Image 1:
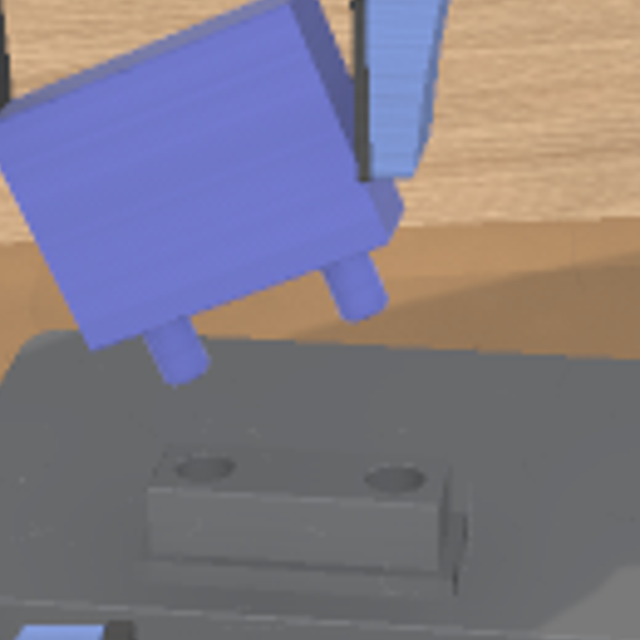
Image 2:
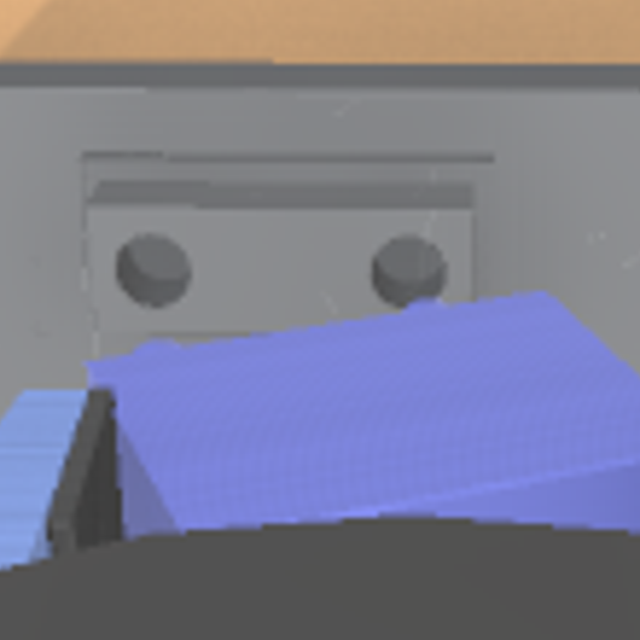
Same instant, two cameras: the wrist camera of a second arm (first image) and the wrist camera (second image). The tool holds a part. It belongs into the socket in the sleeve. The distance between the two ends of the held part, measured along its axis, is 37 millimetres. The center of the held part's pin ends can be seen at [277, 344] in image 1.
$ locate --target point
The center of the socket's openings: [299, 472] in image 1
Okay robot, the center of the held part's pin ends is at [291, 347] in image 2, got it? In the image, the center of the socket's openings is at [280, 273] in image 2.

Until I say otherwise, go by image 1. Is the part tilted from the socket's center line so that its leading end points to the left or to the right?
right
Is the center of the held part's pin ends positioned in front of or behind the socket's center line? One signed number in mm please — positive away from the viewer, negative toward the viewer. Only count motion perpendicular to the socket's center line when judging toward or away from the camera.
+1
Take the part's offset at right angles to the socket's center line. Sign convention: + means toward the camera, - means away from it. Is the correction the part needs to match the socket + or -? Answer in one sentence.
The correction is +.
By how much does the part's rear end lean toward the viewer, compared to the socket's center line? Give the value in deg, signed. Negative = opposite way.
-11
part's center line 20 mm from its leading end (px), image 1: [207, 192]
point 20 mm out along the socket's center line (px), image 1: [293, 327]
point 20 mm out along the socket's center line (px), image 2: [261, 348]
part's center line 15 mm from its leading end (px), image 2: [352, 425]
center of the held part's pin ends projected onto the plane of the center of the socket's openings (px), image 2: [305, 284]
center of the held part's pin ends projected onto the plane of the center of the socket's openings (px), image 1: [283, 467]
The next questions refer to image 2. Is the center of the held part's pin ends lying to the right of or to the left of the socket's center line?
right
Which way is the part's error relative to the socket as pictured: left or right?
Right
